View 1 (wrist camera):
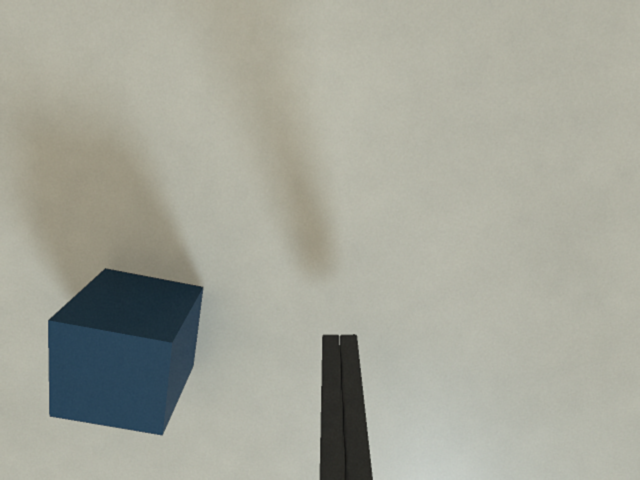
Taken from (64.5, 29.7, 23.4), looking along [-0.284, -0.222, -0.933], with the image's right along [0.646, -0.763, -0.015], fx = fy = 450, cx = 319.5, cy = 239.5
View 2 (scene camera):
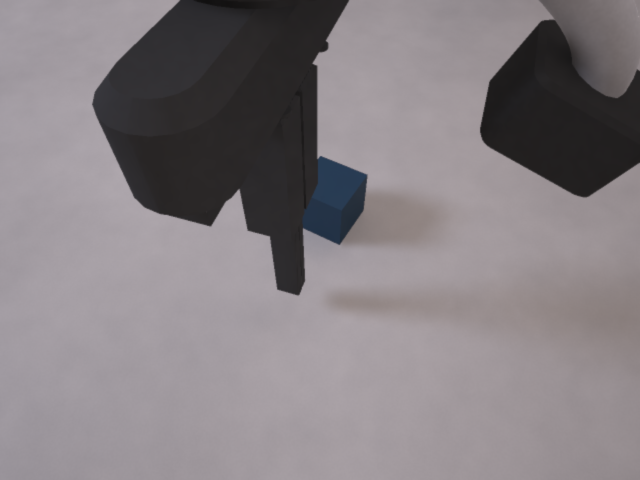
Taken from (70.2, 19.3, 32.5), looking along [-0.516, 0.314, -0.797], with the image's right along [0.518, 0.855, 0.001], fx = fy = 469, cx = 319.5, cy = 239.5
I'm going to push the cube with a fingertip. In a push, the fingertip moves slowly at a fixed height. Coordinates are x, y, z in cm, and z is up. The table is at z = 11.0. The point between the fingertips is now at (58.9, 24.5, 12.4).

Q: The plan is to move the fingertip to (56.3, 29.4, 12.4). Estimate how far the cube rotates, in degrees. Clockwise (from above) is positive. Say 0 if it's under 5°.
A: -31

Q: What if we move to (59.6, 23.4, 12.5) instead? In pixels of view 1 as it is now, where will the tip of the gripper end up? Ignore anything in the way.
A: (386, 356)
